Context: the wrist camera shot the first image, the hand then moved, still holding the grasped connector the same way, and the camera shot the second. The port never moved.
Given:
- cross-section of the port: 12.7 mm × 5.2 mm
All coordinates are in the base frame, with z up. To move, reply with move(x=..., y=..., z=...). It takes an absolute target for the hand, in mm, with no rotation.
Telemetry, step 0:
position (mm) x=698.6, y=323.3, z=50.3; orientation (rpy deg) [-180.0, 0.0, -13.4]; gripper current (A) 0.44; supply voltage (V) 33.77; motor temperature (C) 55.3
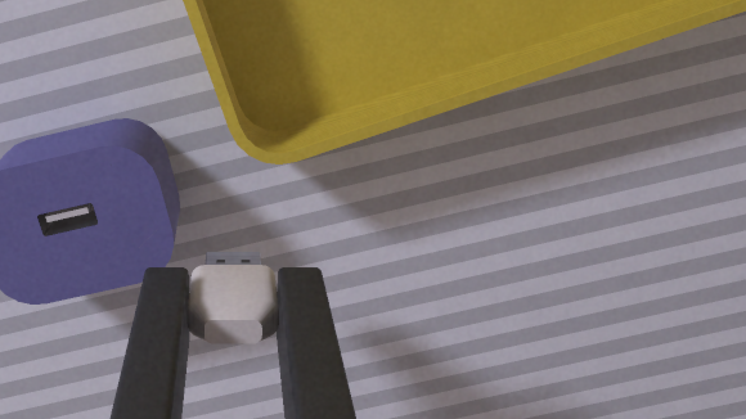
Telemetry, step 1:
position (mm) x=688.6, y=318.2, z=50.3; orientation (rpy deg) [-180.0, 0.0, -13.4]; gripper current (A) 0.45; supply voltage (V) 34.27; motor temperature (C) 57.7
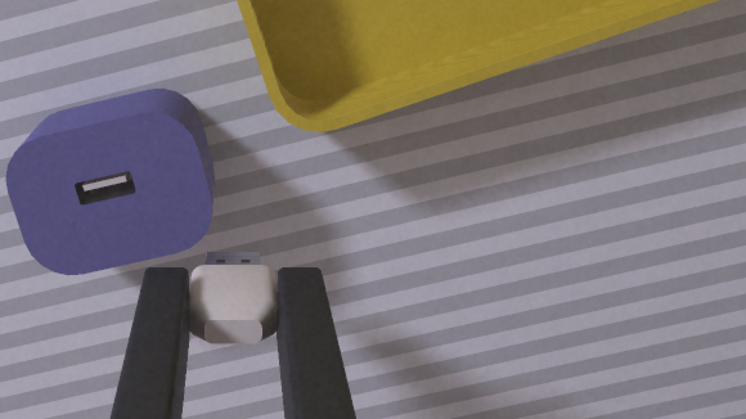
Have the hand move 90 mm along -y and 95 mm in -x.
move(x=593.6, y=228.2, z=50.3)

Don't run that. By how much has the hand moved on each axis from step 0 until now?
x=-10.0, y=-5.1, z=0.0

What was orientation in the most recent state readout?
[-180.0, 0.0, -13.4]

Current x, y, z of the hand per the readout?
x=688.6, y=318.2, z=50.3
